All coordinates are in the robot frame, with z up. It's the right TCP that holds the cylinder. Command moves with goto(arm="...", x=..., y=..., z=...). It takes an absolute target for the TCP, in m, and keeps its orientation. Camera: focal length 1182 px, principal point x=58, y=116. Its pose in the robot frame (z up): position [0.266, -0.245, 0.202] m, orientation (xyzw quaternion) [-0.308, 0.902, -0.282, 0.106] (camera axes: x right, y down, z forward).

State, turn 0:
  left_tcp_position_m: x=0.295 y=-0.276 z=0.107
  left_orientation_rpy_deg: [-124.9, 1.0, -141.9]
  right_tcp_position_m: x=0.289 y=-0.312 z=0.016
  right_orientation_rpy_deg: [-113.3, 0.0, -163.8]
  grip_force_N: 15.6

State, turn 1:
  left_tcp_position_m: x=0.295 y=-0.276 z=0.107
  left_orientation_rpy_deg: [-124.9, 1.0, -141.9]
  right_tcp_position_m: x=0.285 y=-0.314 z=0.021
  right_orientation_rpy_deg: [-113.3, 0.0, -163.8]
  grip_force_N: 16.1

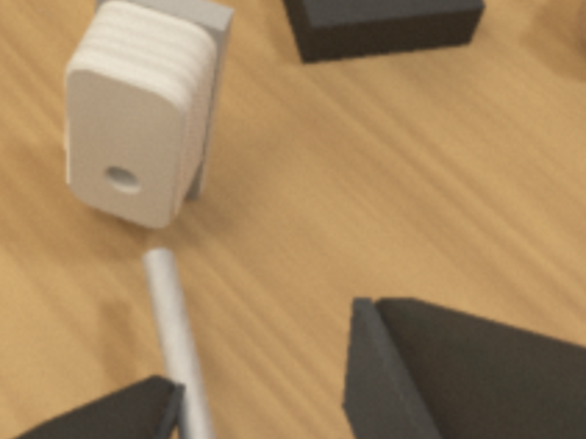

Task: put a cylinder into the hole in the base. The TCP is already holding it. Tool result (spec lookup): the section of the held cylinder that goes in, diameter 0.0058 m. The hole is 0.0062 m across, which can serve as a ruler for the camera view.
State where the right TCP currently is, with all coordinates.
x=0.285 y=-0.314 z=0.021
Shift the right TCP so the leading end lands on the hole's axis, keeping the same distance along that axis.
goto(arm="right", x=0.295, y=-0.311, z=0.027)
